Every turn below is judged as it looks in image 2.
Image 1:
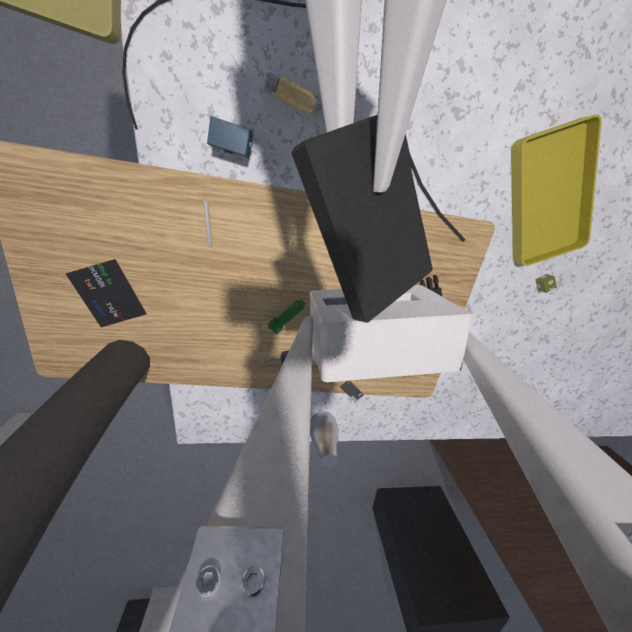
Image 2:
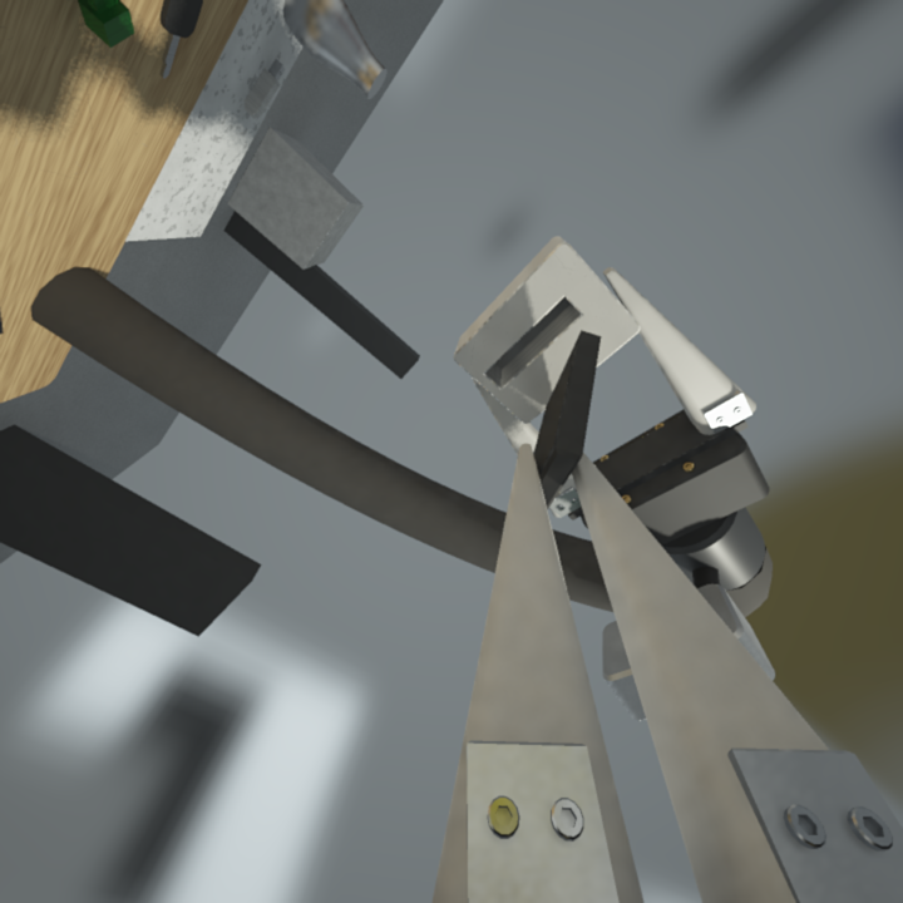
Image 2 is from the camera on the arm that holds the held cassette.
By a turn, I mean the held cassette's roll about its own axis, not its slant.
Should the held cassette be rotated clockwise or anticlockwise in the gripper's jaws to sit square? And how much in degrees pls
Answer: Anticlockwise, 8°
